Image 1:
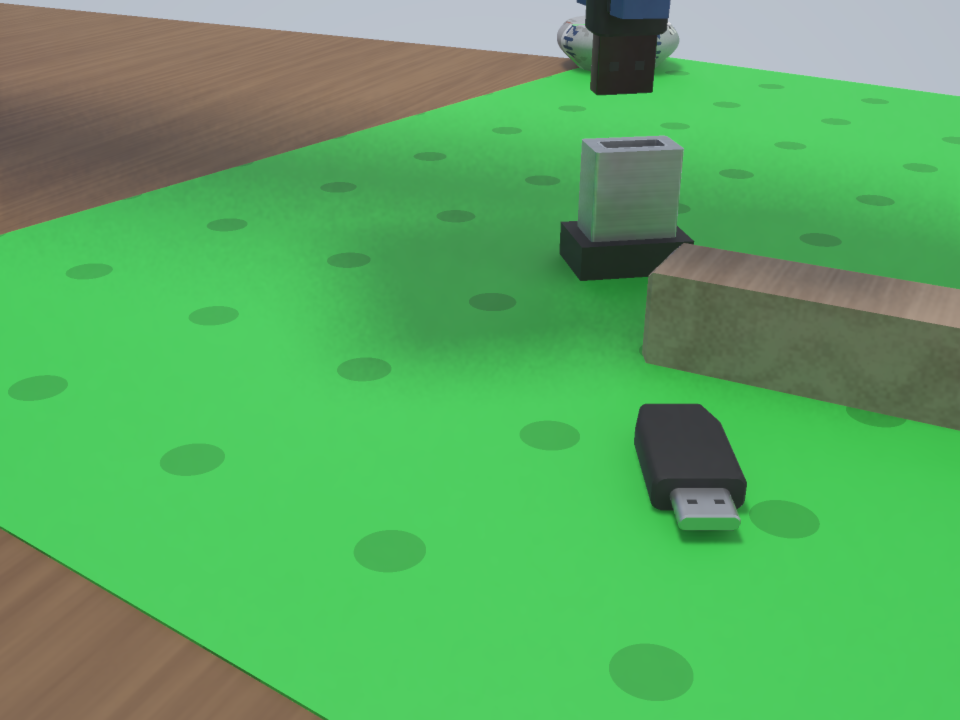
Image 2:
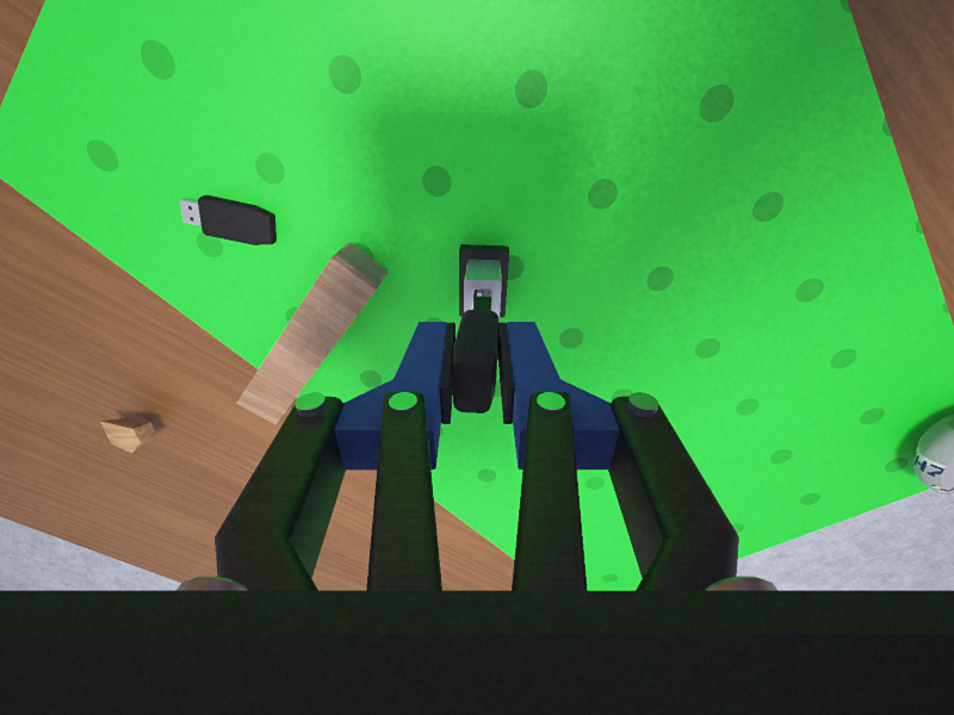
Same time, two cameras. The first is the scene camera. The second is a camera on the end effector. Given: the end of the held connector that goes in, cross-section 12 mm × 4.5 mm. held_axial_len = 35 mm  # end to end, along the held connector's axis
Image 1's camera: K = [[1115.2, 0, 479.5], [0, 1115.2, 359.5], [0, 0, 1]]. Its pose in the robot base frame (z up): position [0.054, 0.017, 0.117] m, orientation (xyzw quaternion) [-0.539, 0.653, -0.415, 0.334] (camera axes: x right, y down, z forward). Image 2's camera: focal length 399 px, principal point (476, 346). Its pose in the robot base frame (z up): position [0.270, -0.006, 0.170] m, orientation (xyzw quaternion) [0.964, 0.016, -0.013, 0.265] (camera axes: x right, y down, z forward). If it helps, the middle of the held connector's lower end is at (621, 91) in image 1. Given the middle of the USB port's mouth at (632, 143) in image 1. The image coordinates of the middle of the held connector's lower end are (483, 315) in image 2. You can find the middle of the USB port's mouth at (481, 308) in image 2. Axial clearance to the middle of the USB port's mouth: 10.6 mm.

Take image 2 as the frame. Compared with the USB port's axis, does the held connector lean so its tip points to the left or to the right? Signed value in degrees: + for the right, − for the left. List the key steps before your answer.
Tip at (483, 315)
30 mm back along its center line: (473, 375)
If it were straight, that would be at (480, 377)
The difference has a component of 7.0 px to the left
At about 4.62 px/mm, that's 7.0 / 4.62 = 1.5 mm
Its tail end leans asin(1.5 / 30) = 3° that way, so its tip points to the right
Final answer: 3
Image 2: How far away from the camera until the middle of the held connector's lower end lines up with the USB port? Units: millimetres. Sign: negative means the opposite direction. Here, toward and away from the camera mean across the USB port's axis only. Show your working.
Image 2: tip at (483, 315), USB port at (481, 308)
Image 1: tip at (621, 91), USB port at (632, 143)
Let g be the gap along the axis, d the offset away from image 2's camera, and s the offset to the right in image 2
s ≈ 0.6 mm
In image 2 it looks 1.9 mm out along the axis: 0.43 g + 0.9 d - 0.01 s = 1.9
In image 1 it looks 10.2 mm out along the axis: 0.97 g + 0.08 d + 0.24 s = 10.2
Solving: g = 10.6 mm, d = -3.0 mm
Final answer: 3.0
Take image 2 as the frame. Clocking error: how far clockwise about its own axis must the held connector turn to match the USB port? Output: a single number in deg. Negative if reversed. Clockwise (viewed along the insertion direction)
1
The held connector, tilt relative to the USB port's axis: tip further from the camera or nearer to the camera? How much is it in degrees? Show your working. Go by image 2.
If it were straight, the held connector would be seen about 26° from end-on
It's seen about 26° from end-on
Its tail end leans 26 - 26 = 0°
Final answer: 0 degrees
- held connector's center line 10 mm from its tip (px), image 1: (624, 41)
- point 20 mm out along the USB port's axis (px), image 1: (639, 44)
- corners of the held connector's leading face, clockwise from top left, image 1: (589, 90), (645, 87), (653, 93), (596, 96)
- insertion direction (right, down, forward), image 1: [-0.01, 0.90, 0.43]
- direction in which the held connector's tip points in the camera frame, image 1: [-0.01, 0.88, 0.48]
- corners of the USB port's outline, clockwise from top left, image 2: (473, 289), (491, 290), (489, 327), (473, 326)
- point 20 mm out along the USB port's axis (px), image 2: (480, 341)
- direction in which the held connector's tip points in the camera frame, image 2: [0.08, -0.50, 0.86]
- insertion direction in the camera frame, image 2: [0.03, -0.51, 0.86]
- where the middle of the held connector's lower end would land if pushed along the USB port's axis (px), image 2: (484, 300)
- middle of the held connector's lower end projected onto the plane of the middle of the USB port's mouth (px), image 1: (617, 143)
